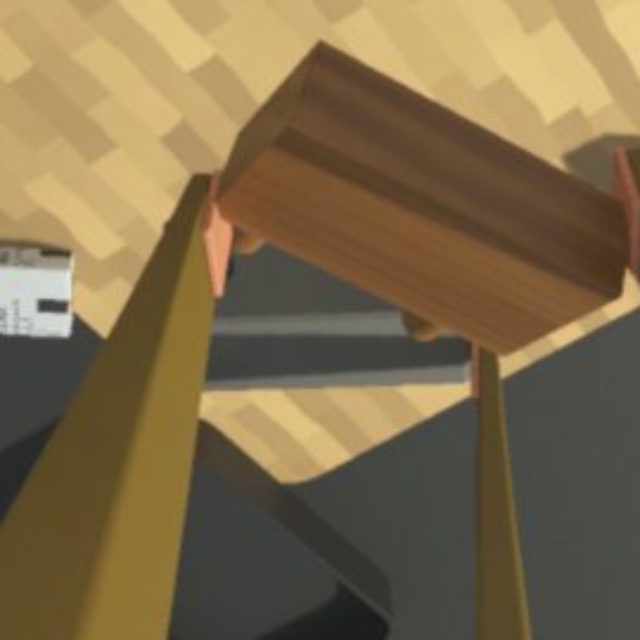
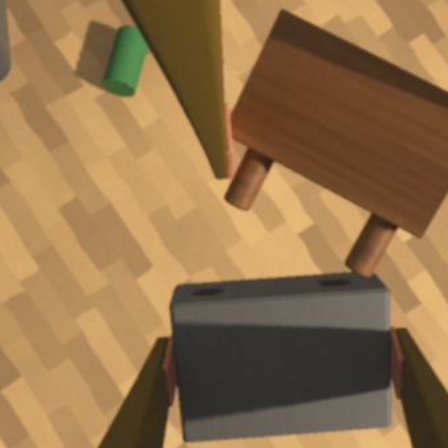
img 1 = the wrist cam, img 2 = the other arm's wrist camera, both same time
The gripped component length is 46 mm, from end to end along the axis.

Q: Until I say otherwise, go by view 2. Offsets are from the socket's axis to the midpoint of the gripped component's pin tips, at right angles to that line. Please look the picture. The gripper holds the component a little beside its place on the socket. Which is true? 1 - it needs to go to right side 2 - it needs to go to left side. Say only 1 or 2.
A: 2
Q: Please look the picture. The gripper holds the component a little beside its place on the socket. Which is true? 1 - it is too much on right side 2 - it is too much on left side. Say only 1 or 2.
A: 1
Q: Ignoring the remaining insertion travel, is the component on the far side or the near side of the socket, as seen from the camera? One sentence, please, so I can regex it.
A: It is on the near side.
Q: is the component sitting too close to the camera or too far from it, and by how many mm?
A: too close to the camera, 8.9 mm
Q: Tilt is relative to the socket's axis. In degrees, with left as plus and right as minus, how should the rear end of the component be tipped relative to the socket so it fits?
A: +30°
